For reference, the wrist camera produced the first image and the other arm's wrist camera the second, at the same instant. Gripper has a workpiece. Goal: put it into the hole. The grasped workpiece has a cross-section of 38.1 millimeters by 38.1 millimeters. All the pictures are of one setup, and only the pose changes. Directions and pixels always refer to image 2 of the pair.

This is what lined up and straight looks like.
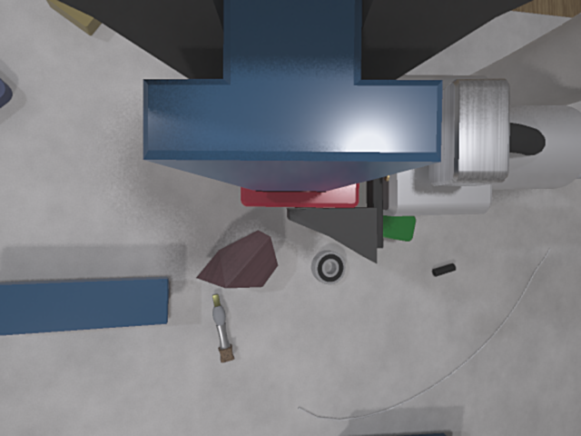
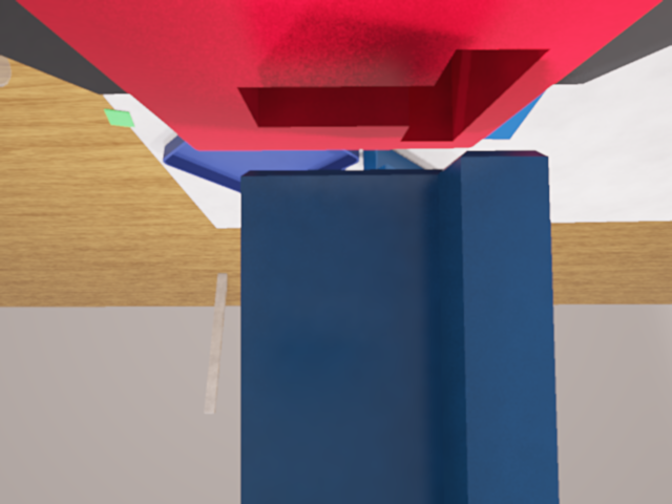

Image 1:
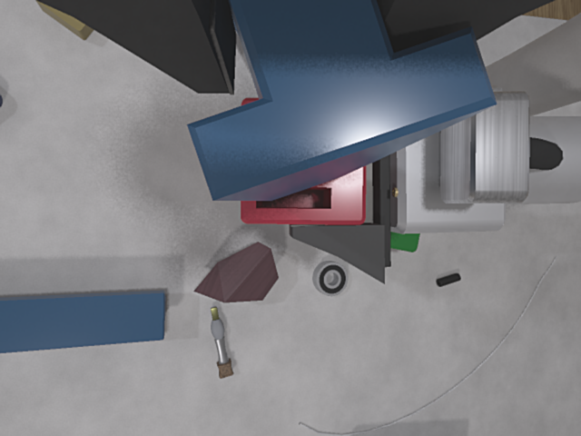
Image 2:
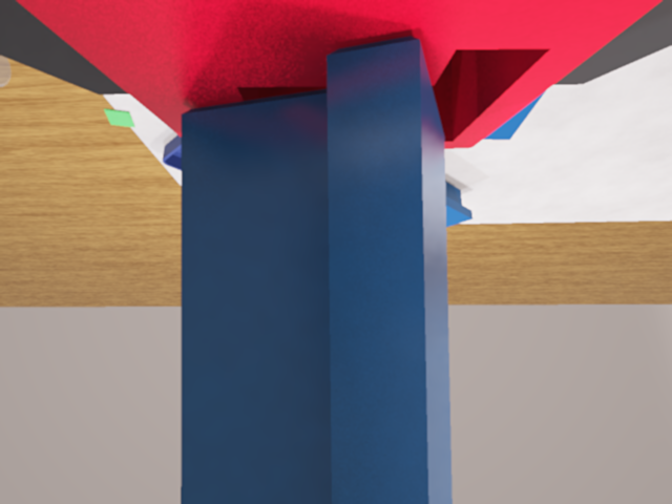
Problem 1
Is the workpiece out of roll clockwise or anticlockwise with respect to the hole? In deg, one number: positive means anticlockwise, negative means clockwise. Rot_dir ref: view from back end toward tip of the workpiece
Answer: 19
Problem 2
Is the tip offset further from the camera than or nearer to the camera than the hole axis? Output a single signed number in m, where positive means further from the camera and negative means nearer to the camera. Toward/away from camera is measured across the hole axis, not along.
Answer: -0.0005
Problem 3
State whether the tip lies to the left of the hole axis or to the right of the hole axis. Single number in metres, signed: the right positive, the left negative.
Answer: -0.0087
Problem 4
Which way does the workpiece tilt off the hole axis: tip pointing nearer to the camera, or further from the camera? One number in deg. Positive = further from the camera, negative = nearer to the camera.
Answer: 0
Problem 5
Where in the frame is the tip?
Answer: (314, 110)
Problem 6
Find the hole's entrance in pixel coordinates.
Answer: (368, 109)
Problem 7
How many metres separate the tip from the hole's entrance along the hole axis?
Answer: 0.0002 m

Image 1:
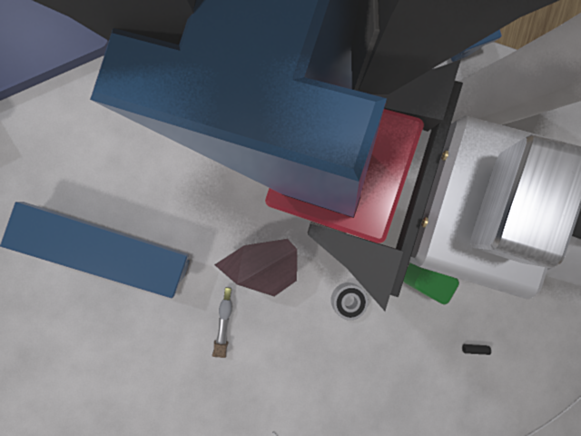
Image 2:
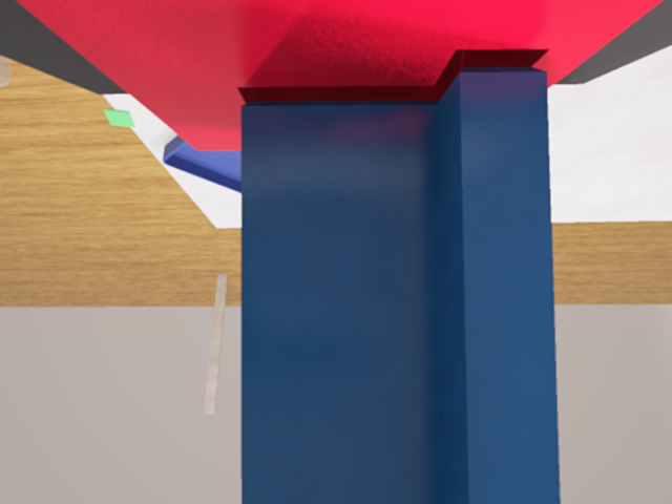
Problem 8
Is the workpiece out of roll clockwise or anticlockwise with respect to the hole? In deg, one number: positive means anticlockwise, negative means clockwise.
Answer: 0
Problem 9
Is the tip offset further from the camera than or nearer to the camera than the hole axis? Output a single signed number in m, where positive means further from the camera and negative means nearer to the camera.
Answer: 0.0000
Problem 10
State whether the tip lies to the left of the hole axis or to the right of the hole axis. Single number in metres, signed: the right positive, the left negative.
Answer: 0.0001
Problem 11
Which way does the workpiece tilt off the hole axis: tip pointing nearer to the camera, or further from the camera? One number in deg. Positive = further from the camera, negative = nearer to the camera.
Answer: 0
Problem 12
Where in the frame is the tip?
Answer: (369, 118)
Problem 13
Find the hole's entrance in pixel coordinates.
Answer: (368, 109)
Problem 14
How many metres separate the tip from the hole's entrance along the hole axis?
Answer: 0.0015 m
